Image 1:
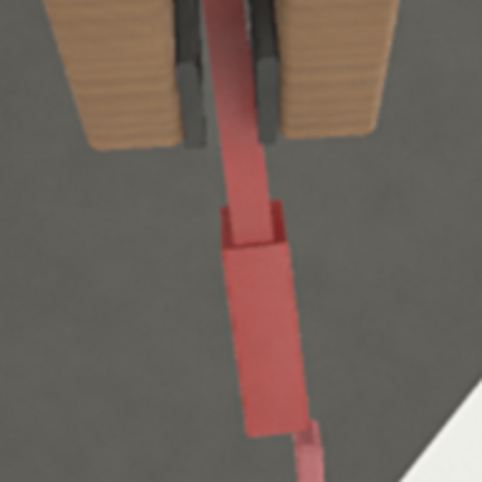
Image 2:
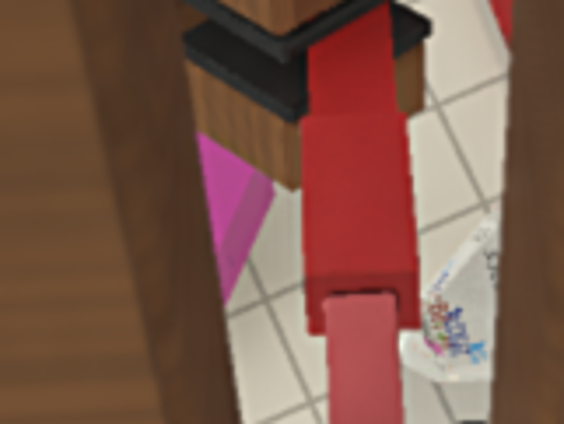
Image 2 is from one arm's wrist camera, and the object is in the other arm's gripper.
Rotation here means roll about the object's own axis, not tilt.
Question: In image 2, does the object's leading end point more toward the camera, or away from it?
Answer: toward
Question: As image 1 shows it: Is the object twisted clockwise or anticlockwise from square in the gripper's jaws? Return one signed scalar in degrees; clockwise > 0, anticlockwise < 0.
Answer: 0.0
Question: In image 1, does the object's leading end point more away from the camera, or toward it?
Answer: away
